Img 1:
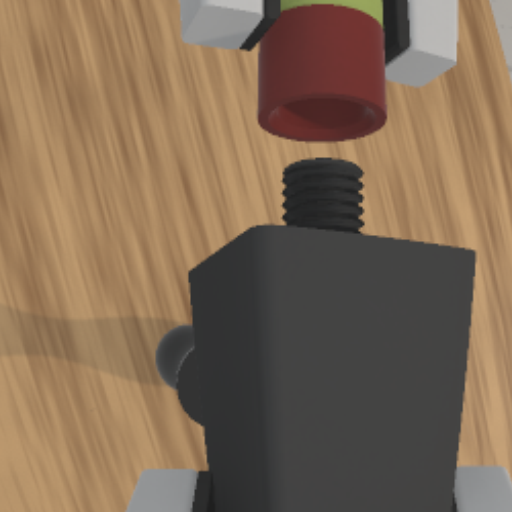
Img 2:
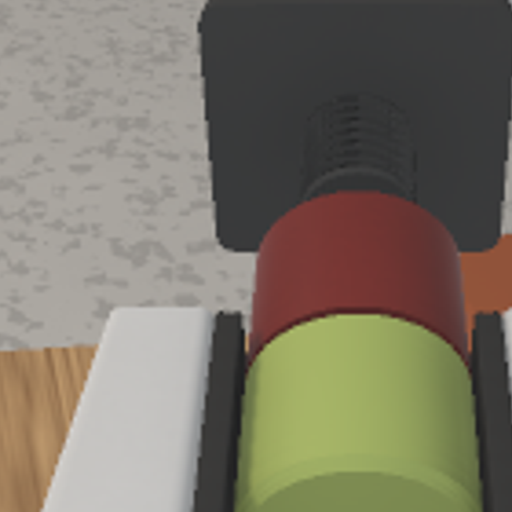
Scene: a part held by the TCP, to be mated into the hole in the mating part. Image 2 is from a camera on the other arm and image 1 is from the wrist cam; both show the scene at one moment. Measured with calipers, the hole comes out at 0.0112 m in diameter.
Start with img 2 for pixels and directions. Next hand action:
It's lined up and straight, so slide it straight in.
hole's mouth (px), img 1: (322, 119)
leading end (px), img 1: (322, 170)
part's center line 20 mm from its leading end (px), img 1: (324, 331)
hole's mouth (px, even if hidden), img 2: (358, 272)
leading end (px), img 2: (358, 217)
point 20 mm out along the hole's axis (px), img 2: (358, 125)
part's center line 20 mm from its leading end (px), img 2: (358, 84)
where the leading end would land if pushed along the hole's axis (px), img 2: (358, 272)
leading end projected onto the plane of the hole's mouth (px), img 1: (322, 119)
